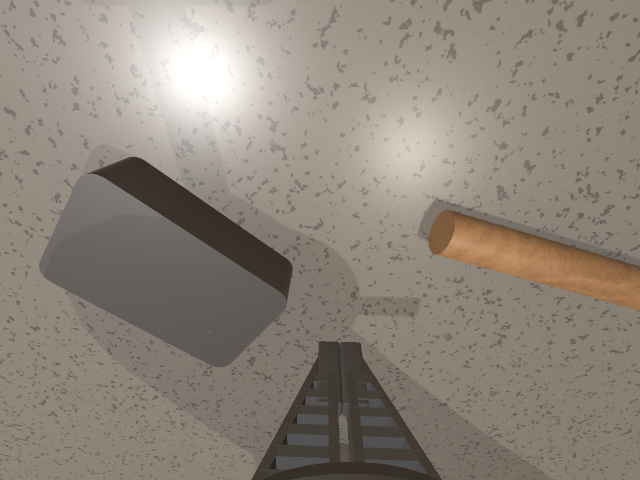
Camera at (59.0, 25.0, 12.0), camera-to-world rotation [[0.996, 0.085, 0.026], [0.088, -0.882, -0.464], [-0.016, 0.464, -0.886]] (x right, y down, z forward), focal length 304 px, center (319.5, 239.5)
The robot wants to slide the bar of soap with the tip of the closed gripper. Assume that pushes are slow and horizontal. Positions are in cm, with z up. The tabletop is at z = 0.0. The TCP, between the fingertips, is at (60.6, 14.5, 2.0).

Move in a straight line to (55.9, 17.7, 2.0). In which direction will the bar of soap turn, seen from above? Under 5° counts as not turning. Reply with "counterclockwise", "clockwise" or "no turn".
counterclockwise

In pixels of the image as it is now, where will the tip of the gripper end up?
(232, 280)

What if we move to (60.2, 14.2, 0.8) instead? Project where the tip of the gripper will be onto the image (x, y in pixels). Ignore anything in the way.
(328, 330)

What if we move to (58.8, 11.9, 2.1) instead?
(296, 383)
